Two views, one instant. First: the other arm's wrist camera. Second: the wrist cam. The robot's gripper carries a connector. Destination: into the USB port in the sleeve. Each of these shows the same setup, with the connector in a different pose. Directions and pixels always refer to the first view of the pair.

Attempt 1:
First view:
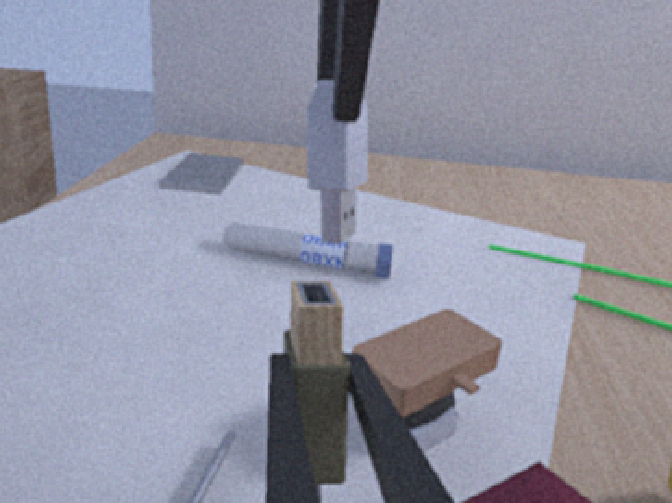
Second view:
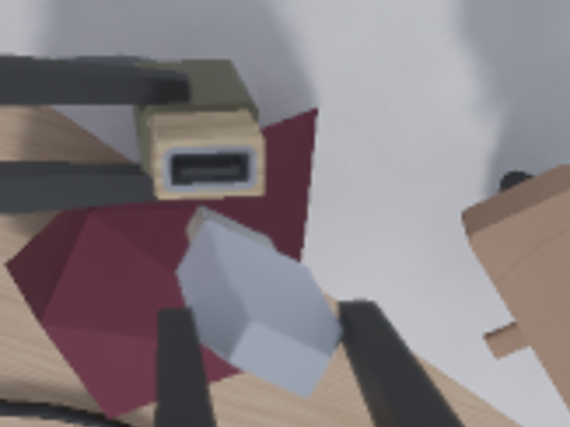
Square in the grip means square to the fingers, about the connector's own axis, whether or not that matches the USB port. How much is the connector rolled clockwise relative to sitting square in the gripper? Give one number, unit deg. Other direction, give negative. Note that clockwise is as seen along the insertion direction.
29
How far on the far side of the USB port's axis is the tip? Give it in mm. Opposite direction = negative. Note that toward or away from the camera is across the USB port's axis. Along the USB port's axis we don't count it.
1.9
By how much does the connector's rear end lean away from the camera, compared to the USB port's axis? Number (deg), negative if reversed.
1
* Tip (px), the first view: (339, 238)
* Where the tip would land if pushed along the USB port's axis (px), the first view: (337, 291)

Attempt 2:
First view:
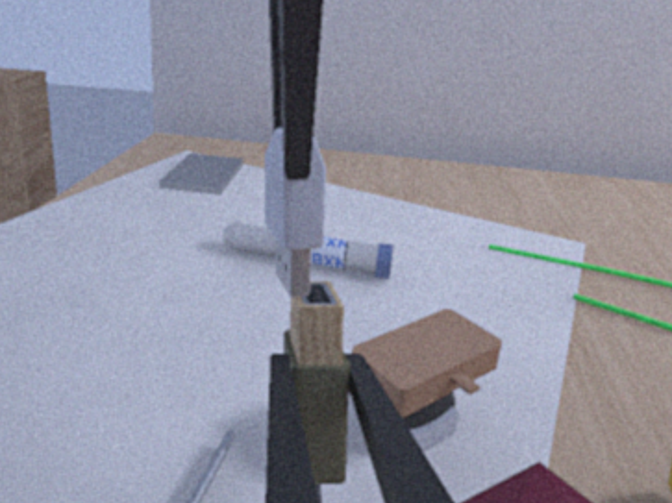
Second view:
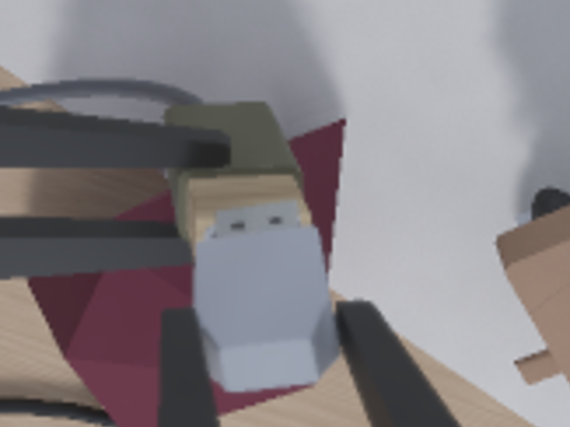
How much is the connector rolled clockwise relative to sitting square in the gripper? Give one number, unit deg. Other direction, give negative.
-10
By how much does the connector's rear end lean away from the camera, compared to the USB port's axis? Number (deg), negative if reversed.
-8
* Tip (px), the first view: (291, 284)
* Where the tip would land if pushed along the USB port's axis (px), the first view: (291, 292)

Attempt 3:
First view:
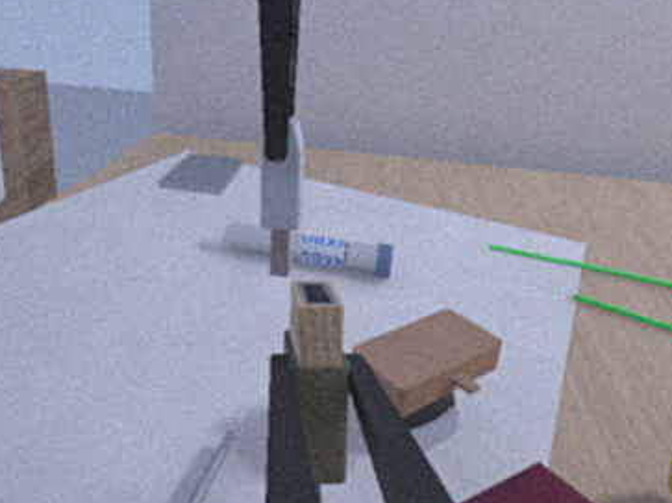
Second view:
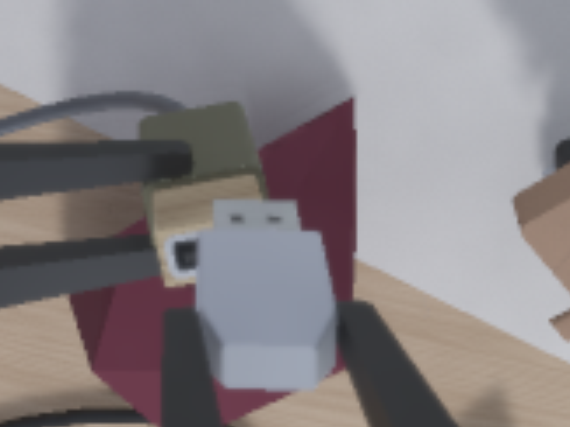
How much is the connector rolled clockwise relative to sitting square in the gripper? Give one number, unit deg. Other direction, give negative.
0
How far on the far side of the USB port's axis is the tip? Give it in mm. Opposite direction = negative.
5.5
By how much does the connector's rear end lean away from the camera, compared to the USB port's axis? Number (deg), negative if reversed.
-5
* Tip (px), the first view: (280, 267)
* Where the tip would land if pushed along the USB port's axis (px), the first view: (280, 283)

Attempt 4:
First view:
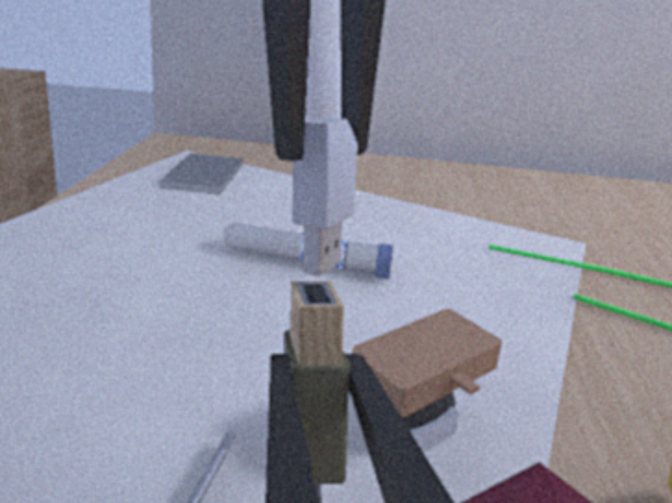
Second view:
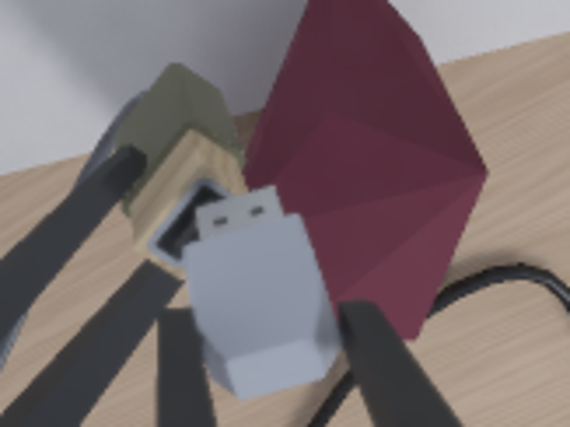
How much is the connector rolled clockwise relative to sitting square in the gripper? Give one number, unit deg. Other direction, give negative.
-17
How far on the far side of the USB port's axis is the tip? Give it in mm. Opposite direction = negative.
7.5
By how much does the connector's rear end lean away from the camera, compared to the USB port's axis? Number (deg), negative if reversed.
-3
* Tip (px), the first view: (322, 267)
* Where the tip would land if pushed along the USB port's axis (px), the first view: (321, 282)

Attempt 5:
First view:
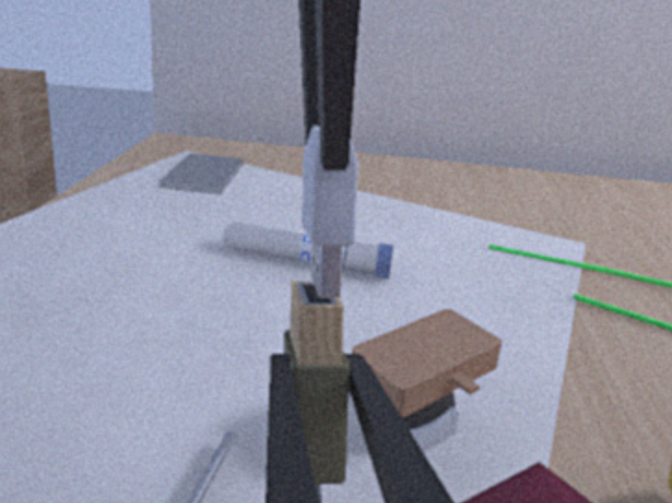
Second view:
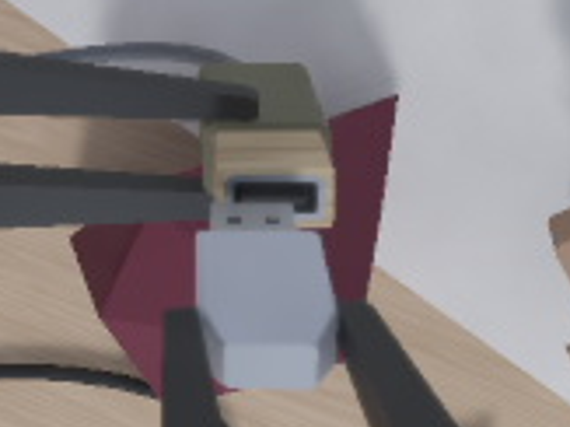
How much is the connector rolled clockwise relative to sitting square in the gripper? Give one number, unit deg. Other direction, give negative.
0
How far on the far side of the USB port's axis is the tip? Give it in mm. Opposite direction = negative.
-3.4
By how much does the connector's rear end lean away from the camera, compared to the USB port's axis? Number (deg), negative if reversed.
-1
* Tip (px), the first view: (325, 288)
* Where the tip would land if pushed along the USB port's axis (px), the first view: (325, 299)
